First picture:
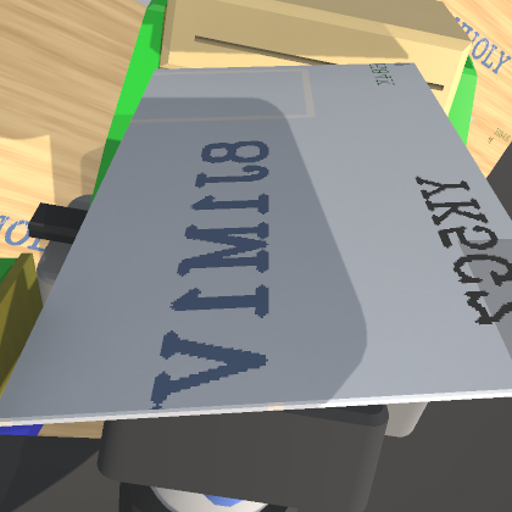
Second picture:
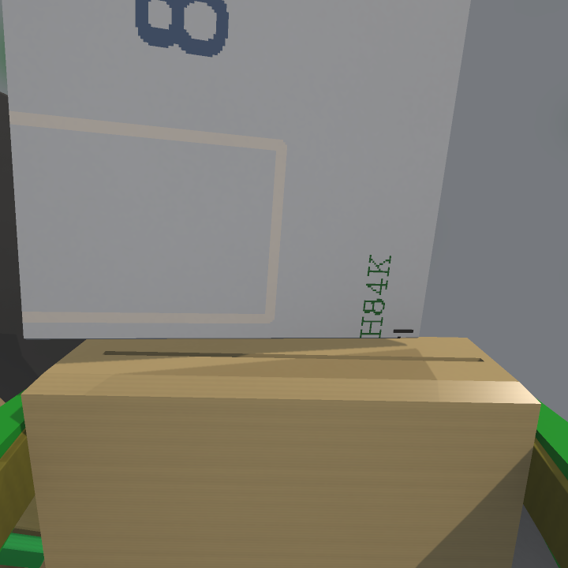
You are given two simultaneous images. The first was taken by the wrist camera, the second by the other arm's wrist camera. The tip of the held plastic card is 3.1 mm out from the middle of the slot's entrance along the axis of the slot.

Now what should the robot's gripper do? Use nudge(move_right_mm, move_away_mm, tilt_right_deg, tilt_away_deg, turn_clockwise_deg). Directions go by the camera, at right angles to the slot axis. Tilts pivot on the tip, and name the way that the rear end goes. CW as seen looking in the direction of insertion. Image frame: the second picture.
nudge(7.3, 1.0, -3, -1, 12)
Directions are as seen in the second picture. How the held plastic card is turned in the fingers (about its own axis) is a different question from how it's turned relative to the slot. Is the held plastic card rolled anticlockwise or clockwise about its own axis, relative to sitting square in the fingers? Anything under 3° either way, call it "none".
none
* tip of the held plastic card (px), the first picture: (286, 67)
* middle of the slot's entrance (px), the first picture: (321, 63)
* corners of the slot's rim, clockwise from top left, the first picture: (199, 36), (439, 84), (438, 90), (199, 42)
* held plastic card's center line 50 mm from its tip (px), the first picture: (295, 191)
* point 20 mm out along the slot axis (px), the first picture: (323, 100)
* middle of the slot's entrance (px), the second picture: (293, 356)
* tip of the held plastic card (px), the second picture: (241, 338)
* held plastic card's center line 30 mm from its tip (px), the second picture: (254, 108)
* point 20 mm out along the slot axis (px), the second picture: (296, 215)
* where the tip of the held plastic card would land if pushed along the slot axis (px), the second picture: (241, 358)
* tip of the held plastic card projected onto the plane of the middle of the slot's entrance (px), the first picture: (286, 62)
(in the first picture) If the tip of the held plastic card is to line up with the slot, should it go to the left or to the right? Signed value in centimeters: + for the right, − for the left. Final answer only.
0.74
